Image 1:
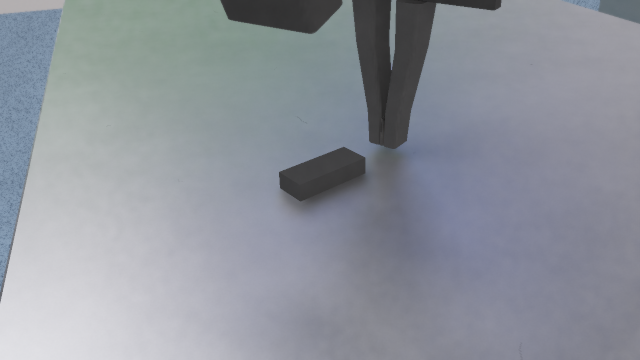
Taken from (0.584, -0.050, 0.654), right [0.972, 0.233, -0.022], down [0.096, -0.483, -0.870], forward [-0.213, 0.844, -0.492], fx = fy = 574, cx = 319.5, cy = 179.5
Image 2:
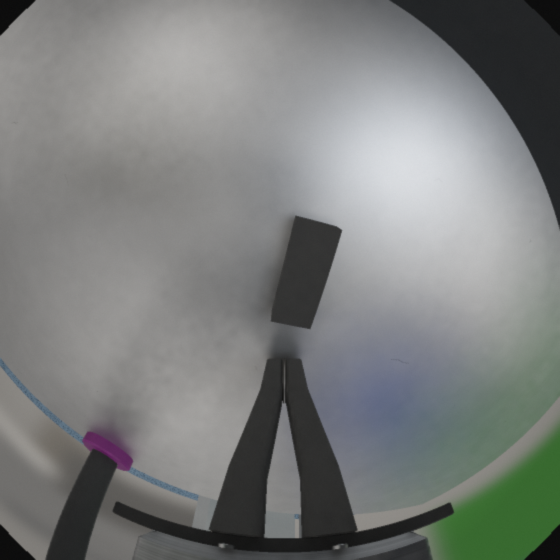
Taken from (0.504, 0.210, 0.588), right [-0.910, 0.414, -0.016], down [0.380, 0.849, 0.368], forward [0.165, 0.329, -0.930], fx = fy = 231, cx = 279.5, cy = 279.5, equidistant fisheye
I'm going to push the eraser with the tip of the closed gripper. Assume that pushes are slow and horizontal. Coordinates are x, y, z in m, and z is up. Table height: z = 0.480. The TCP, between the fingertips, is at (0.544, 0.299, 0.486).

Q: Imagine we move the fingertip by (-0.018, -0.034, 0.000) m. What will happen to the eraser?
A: It slides along with almost no turn.

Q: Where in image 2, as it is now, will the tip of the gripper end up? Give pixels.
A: (288, 314)

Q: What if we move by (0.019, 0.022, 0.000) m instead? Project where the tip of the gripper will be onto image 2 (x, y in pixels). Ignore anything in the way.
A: (271, 398)

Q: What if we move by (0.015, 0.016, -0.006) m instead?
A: (274, 385)

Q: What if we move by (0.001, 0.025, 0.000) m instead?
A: (298, 393)

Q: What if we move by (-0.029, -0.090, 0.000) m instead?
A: (261, 200)

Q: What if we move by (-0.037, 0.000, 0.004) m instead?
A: (344, 352)

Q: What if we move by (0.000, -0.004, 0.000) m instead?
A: (281, 365)
